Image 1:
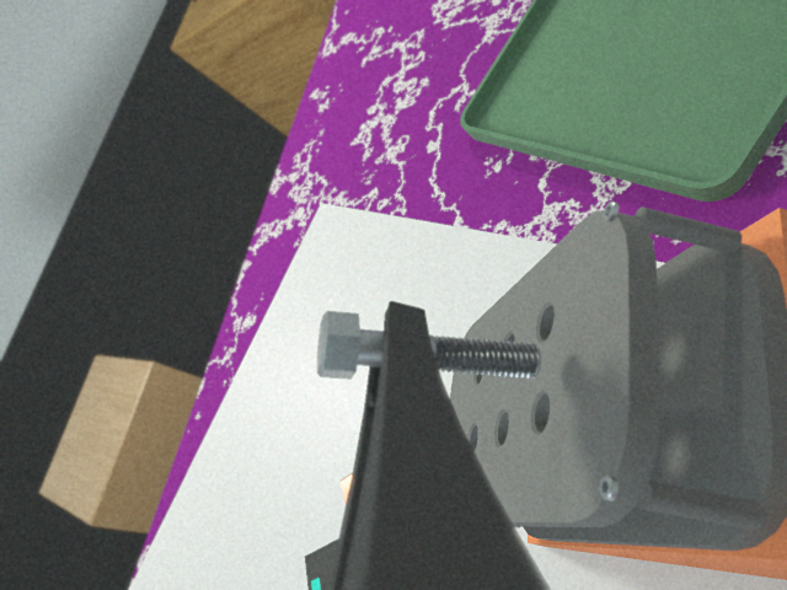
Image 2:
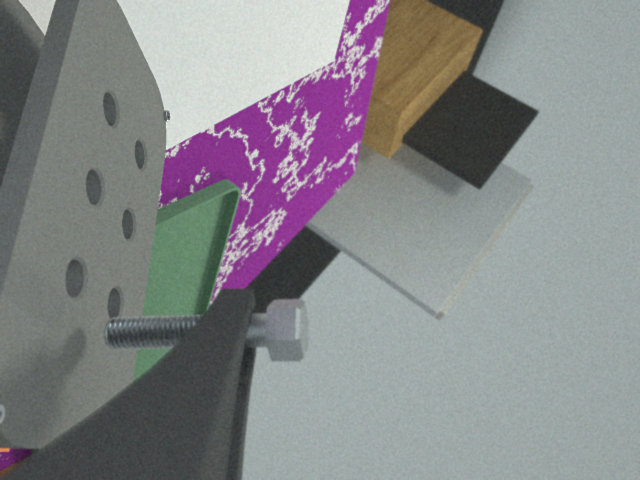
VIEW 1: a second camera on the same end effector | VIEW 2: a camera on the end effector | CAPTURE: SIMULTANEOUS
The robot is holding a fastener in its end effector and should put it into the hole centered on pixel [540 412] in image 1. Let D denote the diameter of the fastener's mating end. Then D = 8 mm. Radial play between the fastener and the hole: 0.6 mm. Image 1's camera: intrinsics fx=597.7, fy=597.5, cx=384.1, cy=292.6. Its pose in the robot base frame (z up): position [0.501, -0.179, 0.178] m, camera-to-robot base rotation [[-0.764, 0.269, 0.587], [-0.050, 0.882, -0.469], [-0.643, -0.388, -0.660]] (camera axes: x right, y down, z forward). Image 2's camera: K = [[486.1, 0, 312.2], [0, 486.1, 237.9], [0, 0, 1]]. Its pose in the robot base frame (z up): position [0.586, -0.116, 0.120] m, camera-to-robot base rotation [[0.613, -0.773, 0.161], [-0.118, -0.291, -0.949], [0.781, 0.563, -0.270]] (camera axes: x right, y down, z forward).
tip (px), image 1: [533, 361]
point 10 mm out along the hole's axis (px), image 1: [499, 404]
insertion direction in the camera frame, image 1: [0.97, 0.21, 0.12]
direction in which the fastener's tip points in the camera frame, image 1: [0.98, 0.09, 0.18]
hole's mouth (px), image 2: [77, 278]
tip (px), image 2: [112, 333]
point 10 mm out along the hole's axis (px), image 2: [118, 278]
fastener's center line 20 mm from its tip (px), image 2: [190, 331]
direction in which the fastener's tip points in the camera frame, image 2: [-0.99, 0.05, 0.16]
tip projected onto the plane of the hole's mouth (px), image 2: [84, 333]
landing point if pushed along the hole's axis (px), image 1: [563, 367]

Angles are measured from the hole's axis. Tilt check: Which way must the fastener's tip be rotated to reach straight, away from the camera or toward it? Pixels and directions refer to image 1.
The tip must be rotated 3.0° toward the camera.

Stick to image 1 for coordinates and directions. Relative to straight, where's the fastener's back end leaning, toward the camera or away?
It's leaning toward the camera.

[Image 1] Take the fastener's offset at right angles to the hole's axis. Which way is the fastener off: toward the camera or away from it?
Toward the camera, 8.5 mm.

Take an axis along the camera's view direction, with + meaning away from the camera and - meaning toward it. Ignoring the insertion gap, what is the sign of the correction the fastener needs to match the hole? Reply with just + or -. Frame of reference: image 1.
+

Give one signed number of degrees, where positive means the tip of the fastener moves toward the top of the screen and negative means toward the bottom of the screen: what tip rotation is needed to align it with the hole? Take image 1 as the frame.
-7.1

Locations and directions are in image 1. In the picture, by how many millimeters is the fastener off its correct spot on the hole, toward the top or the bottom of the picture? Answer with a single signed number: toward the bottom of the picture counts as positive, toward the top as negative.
-11.2 mm

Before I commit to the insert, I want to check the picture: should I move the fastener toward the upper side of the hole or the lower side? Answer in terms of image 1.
Move it toward the lower side in the picture.

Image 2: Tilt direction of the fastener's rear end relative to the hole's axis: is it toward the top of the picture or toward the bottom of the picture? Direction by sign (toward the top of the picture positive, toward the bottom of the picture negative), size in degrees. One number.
1.3
